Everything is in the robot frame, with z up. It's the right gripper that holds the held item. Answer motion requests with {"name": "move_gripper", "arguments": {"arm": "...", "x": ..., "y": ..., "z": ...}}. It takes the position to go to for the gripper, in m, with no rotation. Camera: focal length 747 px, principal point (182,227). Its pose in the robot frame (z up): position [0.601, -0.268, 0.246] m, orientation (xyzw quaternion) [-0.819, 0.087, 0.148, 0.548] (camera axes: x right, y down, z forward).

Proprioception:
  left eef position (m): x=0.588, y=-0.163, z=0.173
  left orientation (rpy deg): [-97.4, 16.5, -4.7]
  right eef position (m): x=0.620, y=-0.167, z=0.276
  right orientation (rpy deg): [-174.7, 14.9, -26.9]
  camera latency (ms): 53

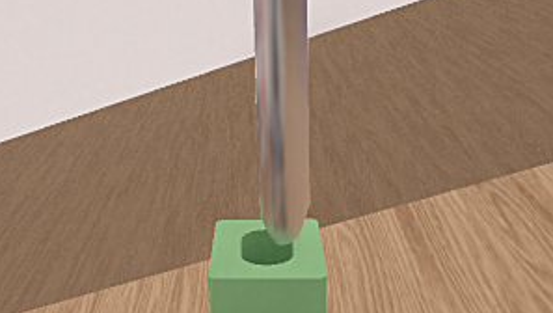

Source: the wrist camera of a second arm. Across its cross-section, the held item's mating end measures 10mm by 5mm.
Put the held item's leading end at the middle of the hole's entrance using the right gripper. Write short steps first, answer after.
Now at x=0.620, y=-0.167, z=0.276
Move by x=-0.003, y=0.003, z=-0.002
x: 0.620 - 0.003 = 0.617
y: -0.167 + 0.003 = -0.164
z: 0.276 - 0.002 = 0.274
Final answer: {"name": "move_gripper", "arguments": {"arm": "right", "x": 0.617, "y": -0.164, "z": 0.274}}

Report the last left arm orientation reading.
[-97.4, 16.5, -4.7]

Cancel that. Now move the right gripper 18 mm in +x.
{"name": "move_gripper", "arguments": {"arm": "right", "x": 0.638, "y": -0.167, "z": 0.276}}
